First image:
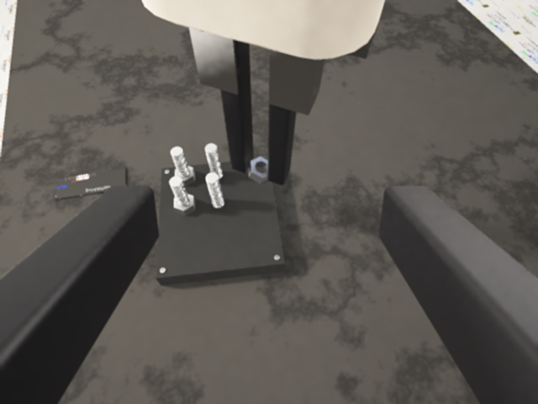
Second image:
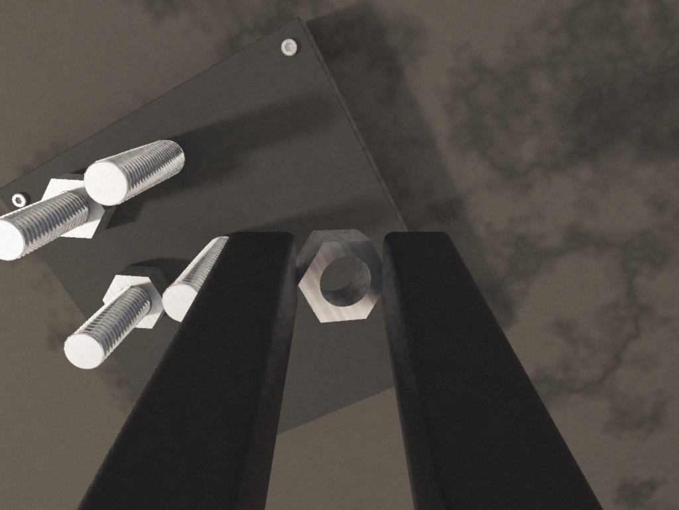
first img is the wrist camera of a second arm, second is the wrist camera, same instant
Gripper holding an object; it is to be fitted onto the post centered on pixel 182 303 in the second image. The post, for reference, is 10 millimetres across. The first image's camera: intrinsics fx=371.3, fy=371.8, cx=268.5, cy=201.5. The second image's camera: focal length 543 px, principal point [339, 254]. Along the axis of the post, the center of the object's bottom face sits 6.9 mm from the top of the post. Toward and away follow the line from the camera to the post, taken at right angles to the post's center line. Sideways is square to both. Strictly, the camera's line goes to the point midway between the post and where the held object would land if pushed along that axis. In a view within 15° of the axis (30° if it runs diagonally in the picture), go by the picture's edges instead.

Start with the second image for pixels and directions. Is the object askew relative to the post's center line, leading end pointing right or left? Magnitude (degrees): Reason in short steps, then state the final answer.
Leading end at [332, 267]
10 mm back along its center line: [348, 284]
If it were straight, that would be at [329, 285]
The difference has a component of 16.1 px right
At about 5.3 px/mm, that's 16.1 / 5.3 = 3.0 mm
Its back end leans asin(3.0 / 10) = 17° that way, so its leading end points left
=> 17° left
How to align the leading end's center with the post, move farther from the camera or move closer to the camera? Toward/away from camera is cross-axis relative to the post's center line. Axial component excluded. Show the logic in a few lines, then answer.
The second image: leading end at [332, 267], post at [182, 303]
The first image: leading end at [258, 172], post at [211, 177]
Let g be the gap along the axis, d the offset away from the second image's camera, and s the offset to the right in the second image
s ≈ 24.5 mm
In the second image it looks -23.5 mm out along the axis: 0.5 g + 0.85 d - 0.16 s = -23.5
In the first image it looks -4.6 mm out along the axis: 0.61 g - 0.33 d - 0.72 s = -4.6
Solving: g = 6.8 mm, d = -27.0 mm
=> farther
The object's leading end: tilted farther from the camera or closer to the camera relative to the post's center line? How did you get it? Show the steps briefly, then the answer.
Leading end at [332, 267]
10 mm back along its center line: [348, 284]
If it were straight, that would be at [329, 285]
The difference has a component of 8.5 px closer to the camera
At about 5.02 px/mm, that's 8.5 / 5.02 = 1.7 mm
Its back end leans asin(1.7 / 10) = 10° that way, so its leading end points farther from the camera
=> farther
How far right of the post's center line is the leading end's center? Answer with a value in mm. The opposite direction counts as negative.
24.5
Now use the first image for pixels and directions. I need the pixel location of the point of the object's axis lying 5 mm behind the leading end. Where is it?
[260, 169]
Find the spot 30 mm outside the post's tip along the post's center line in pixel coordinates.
[205, 152]
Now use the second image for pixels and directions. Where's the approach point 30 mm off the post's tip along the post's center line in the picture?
[126, 373]
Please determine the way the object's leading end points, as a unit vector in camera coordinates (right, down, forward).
[-0.30, -0.30, 0.91]
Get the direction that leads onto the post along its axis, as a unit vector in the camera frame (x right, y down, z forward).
[0.05, -0.32, 0.95]
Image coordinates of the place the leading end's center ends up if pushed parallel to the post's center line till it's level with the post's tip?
[334, 256]
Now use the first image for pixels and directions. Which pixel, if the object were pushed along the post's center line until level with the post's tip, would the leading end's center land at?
[258, 178]
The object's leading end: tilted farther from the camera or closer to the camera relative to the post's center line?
farther
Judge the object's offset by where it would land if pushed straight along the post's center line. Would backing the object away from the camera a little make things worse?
No
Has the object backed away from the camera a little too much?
No
